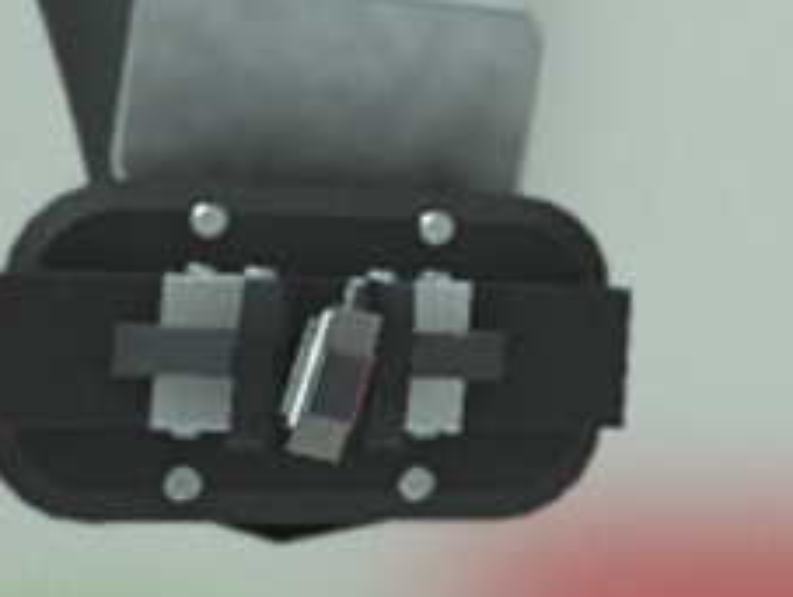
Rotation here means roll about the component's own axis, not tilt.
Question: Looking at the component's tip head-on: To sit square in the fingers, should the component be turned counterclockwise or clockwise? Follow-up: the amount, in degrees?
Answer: Counterclockwise, 12.7°
